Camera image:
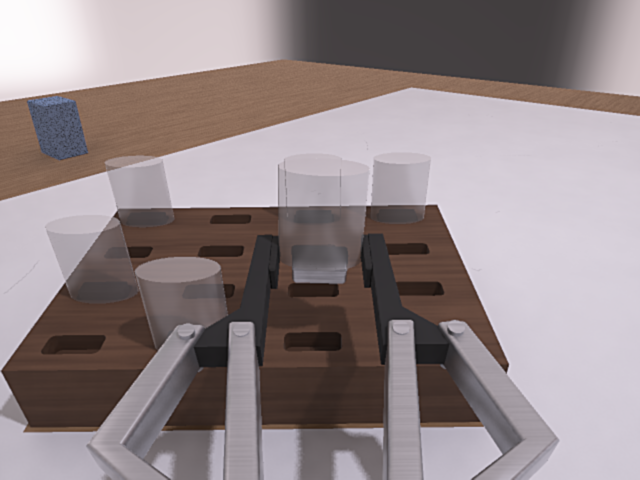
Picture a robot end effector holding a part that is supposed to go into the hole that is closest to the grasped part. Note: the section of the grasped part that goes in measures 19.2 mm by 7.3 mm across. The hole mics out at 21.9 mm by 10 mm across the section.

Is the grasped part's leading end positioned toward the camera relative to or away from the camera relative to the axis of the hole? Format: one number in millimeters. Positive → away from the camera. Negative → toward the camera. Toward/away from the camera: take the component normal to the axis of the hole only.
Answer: 5.8
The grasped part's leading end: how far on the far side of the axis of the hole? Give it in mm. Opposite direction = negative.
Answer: 5.8
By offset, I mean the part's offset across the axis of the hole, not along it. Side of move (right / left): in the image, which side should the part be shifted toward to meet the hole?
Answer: Left
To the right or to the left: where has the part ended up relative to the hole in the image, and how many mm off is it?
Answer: To the right, 2.8 mm
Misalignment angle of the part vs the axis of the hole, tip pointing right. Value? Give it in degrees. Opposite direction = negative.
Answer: -3
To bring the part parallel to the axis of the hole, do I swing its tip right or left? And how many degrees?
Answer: Right, 3°
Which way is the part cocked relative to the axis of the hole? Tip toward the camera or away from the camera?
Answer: Toward
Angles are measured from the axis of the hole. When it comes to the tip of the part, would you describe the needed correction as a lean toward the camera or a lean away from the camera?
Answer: Away
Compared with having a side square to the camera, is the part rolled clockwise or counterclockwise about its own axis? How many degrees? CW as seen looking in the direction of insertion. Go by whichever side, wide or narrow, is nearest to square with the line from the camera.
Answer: Counterclockwise, 2°
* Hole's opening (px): (312, 341)
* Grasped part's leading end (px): (319, 277)
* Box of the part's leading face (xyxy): [293, 271, 345, 283]
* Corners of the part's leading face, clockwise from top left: (294, 271), (344, 272), (345, 283), (293, 282)
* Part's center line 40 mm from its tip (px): (323, 173)
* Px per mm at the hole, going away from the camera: 1.9
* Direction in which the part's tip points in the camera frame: [-0.04, 0.86, 0.50]
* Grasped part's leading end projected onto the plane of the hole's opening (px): (319, 330)
